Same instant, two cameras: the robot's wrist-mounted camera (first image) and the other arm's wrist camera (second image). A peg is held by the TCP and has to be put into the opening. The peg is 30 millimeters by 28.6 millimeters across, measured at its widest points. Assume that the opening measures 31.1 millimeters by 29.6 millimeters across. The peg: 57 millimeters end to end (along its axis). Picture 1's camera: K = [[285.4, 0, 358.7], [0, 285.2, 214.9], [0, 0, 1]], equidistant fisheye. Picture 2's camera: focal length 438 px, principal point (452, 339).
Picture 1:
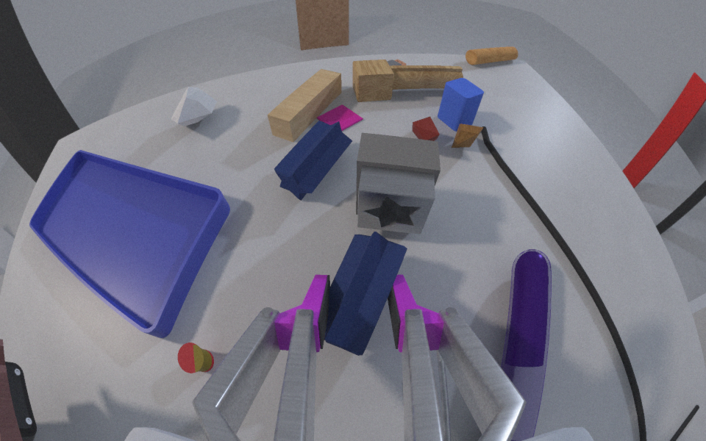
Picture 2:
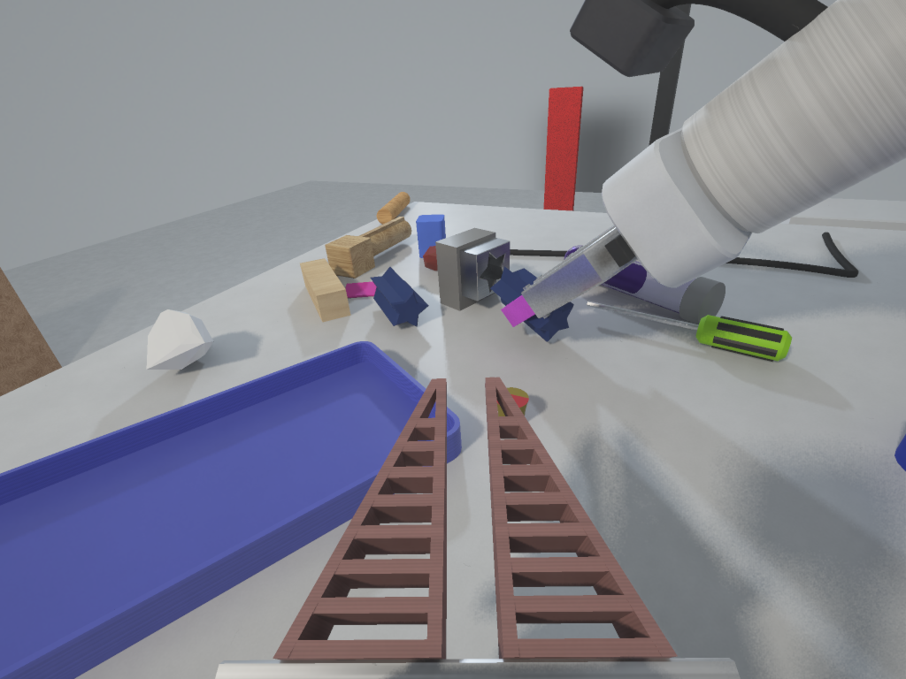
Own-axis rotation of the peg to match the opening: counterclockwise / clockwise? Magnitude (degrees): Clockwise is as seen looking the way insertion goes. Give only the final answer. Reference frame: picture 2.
1° clockwise
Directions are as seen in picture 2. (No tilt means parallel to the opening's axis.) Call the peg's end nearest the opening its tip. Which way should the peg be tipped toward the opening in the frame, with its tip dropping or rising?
dropping
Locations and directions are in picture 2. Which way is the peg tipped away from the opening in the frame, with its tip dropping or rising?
rising
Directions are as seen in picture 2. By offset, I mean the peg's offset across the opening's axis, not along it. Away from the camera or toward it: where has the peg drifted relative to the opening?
Toward it
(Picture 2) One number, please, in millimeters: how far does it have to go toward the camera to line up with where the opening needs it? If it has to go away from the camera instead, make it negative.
-1.3 mm
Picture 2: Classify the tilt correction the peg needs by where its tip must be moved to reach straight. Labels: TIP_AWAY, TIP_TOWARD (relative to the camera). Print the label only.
TIP_TOWARD
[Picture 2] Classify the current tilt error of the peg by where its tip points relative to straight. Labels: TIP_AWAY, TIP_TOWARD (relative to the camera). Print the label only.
TIP_AWAY
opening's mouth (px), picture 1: (392, 214)
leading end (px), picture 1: (383, 243)
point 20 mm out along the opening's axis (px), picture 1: (390, 248)
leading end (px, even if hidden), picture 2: (507, 282)
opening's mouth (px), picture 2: (494, 270)
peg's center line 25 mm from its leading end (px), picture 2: (527, 298)
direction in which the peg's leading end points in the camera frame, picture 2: [-0.47, -0.54, 0.69]
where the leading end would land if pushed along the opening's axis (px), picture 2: (491, 277)
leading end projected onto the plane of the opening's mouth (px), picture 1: (385, 218)
